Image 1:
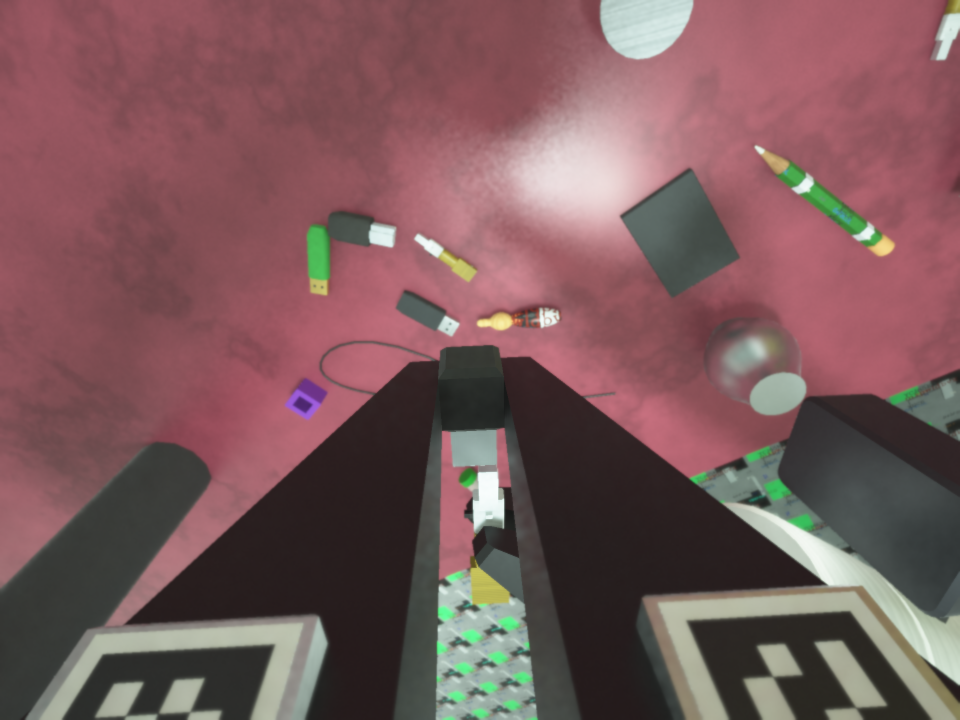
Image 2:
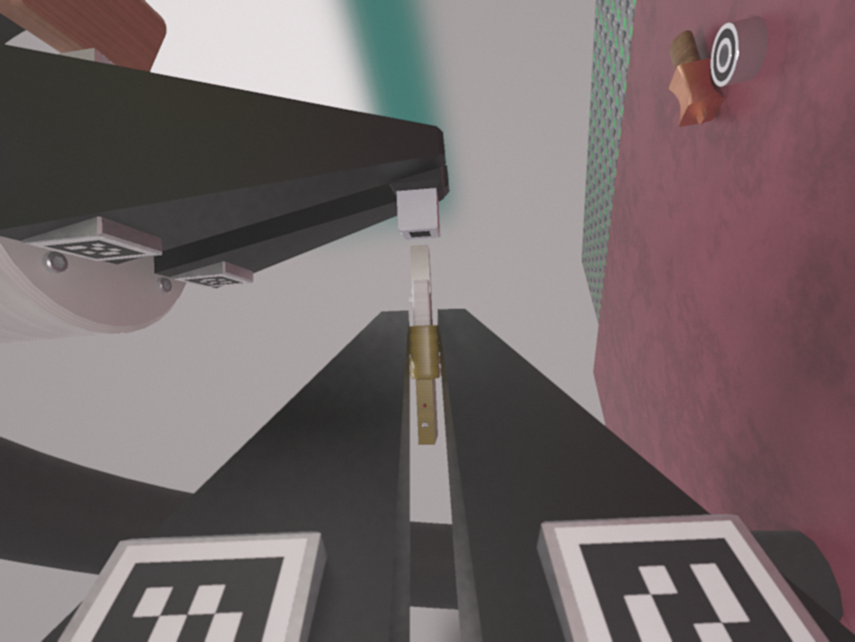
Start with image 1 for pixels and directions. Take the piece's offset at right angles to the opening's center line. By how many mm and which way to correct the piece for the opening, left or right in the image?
3 mm left
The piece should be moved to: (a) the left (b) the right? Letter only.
a
